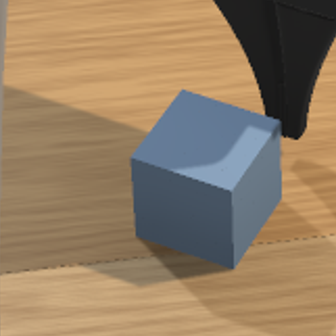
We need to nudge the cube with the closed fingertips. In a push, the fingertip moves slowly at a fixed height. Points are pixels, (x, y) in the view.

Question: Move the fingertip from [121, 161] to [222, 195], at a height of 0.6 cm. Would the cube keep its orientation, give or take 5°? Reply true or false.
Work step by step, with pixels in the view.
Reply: In the view, it goes mostly right.
The center of mass is at [207, 178]. Projected to the push's height, it's at [208, 205].
The push's line passes above the center of mass.
Pushing right, above the center of mass, turns it clockwise.
Answer: false
